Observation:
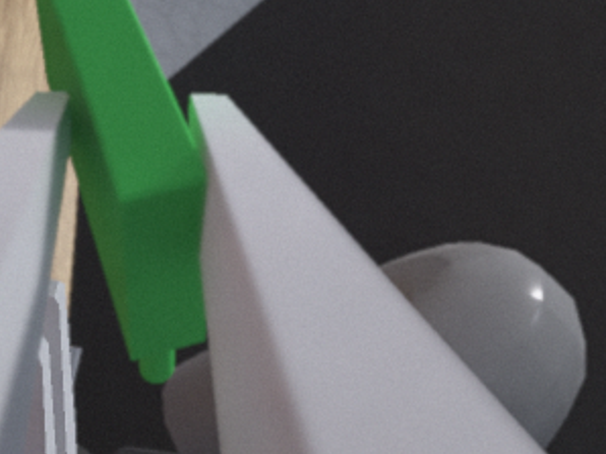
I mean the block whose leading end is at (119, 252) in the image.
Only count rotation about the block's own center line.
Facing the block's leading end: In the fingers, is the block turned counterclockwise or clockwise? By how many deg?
17 degrees clockwise
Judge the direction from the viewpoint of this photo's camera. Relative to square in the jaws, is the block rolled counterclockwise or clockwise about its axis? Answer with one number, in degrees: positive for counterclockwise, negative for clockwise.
17
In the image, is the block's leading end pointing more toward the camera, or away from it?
away
